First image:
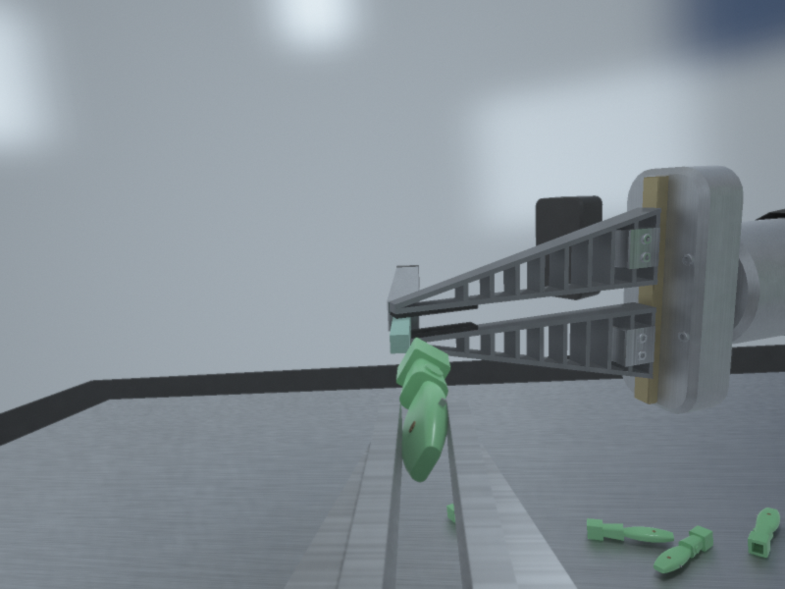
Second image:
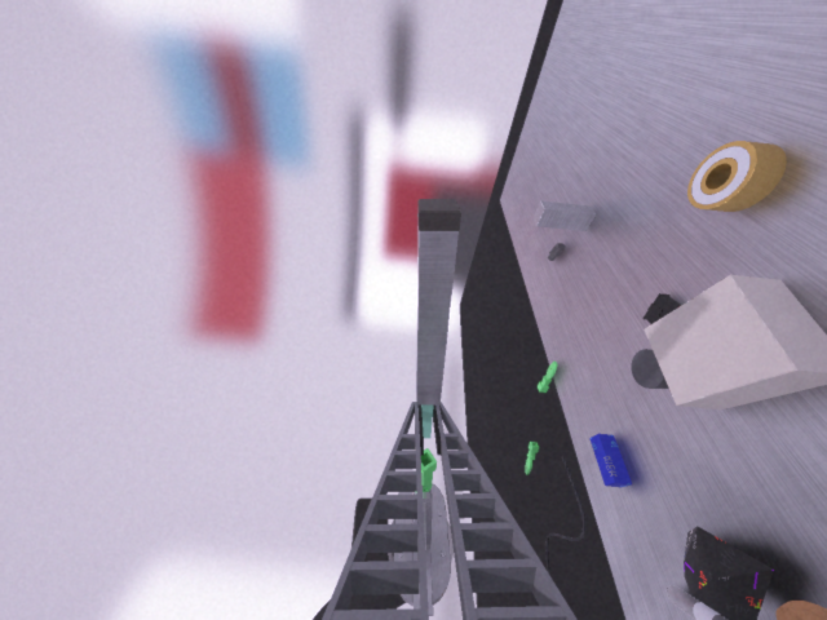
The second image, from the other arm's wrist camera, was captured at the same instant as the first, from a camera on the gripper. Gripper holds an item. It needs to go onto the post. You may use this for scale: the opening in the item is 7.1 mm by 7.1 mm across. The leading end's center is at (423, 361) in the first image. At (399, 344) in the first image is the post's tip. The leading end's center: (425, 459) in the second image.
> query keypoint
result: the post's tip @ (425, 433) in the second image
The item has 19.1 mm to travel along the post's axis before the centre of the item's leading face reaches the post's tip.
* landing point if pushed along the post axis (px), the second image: (426, 445)
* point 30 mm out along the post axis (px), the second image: (424, 454)
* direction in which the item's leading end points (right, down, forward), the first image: [0.05, -0.19, 0.98]
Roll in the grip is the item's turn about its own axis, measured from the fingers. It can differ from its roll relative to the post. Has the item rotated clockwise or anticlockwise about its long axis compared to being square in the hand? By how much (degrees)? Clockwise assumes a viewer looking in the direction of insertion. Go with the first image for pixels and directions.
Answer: 31° clockwise
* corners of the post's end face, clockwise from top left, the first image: (389, 335), (408, 334), (409, 353), (390, 353)
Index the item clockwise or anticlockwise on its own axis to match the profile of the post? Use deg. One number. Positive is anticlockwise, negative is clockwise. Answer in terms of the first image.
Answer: 31
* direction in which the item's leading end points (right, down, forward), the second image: [0.00, -0.79, -0.61]
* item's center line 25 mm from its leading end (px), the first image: (423, 392)
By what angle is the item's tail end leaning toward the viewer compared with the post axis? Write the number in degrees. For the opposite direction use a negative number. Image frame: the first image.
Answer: 0
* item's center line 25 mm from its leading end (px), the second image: (424, 474)
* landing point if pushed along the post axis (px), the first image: (422, 344)
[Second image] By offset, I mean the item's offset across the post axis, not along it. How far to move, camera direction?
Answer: 7.8 mm away from the camera.
